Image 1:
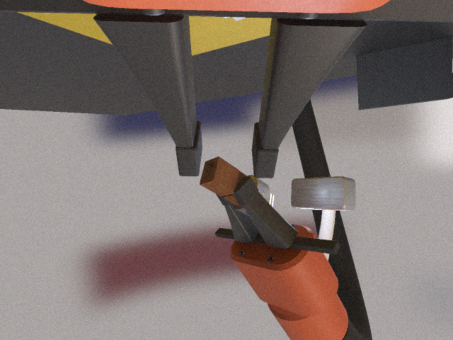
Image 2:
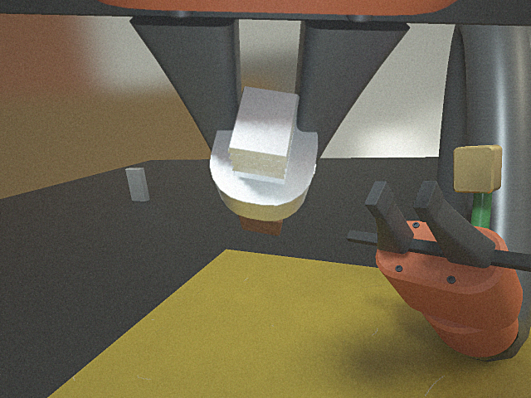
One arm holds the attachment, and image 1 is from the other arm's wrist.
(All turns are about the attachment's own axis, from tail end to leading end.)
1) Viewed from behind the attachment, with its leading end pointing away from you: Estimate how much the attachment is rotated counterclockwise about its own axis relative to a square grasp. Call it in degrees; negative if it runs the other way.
-9
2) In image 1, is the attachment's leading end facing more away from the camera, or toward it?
toward
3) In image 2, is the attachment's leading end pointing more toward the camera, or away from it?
away
